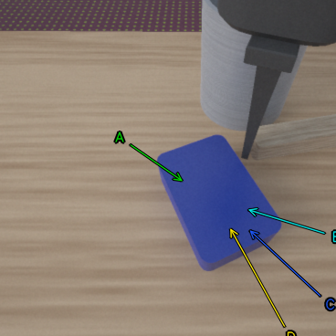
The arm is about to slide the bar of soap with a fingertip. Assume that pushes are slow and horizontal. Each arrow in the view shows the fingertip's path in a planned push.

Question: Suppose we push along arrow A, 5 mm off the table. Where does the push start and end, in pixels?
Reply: From (130, 144) to (181, 180)

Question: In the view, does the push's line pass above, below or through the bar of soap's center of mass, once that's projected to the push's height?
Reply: Through it

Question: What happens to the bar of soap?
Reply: It slides along with almost no turn.
